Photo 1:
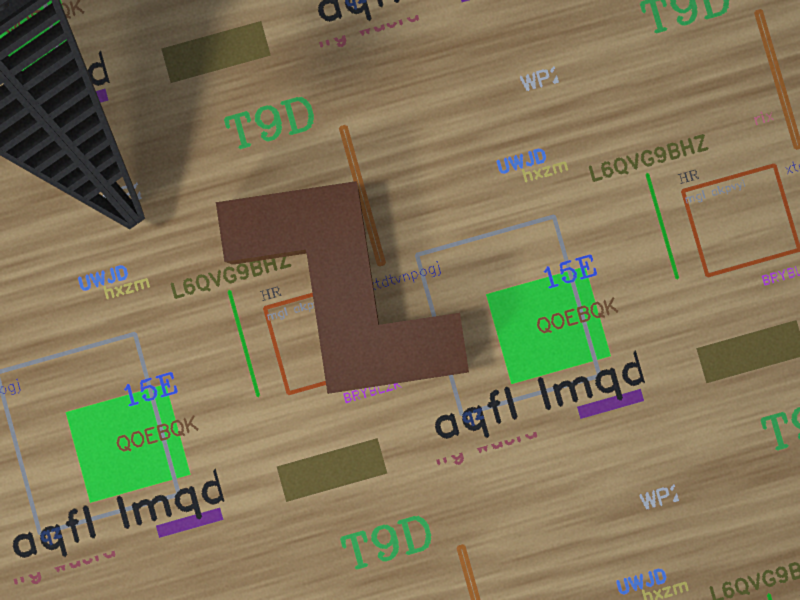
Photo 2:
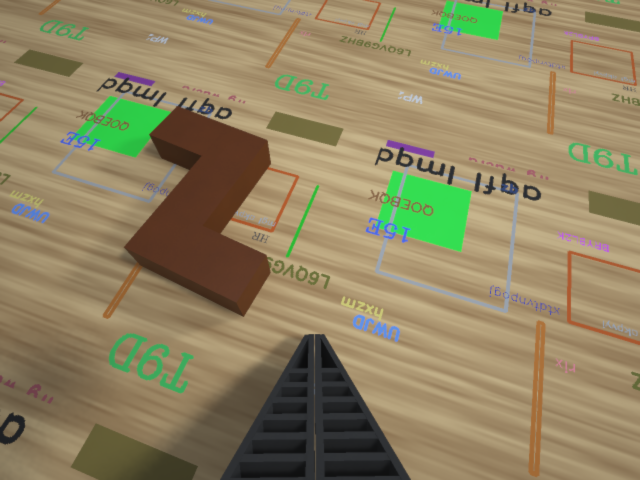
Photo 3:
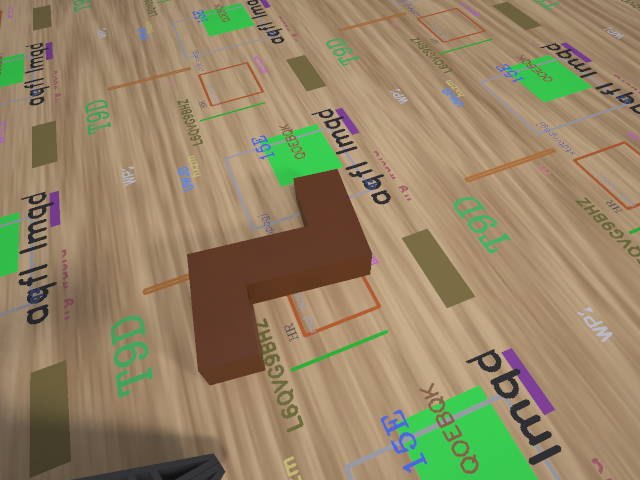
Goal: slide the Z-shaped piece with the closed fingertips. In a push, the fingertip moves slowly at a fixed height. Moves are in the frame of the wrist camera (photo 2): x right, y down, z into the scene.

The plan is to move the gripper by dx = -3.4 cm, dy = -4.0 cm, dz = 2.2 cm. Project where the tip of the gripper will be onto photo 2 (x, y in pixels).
(249, 257)

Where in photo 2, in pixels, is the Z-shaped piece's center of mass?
(206, 200)

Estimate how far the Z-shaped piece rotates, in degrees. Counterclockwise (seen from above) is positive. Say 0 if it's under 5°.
0
